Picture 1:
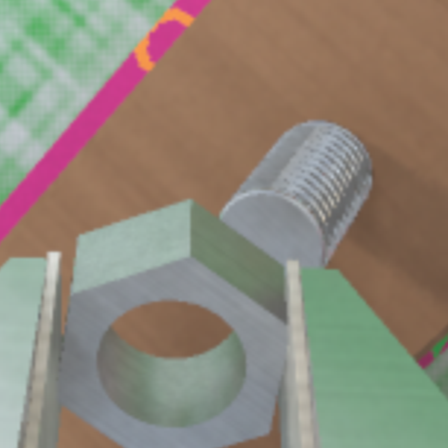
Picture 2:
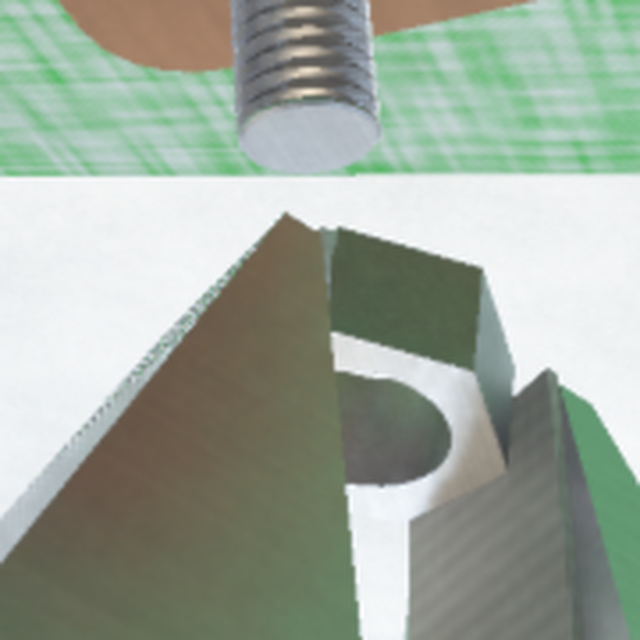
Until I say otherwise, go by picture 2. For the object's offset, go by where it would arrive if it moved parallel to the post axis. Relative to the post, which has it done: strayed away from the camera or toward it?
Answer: away
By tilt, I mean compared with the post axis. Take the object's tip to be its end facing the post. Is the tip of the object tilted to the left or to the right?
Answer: The tip is tilted to the right.
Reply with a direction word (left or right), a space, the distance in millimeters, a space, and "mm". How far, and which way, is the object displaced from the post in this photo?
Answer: right 3 mm
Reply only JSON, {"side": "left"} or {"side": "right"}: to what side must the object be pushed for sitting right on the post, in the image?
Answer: {"side": "left"}
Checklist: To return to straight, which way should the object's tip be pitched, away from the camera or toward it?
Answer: The tip should be pitched 17° toward the camera.
